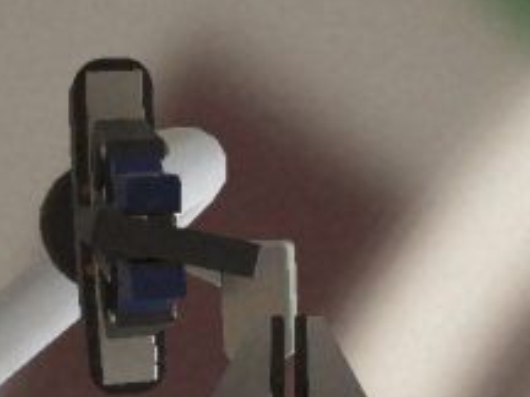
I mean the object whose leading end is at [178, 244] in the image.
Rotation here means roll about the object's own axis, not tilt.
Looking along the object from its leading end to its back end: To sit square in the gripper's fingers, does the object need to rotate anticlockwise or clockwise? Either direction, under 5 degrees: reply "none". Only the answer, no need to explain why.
Anticlockwise
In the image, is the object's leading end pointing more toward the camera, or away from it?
Toward
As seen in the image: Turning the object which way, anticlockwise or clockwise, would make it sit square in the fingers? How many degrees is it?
Anticlockwise, 15 degrees
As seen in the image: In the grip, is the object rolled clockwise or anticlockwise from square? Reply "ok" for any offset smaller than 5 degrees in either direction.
Clockwise
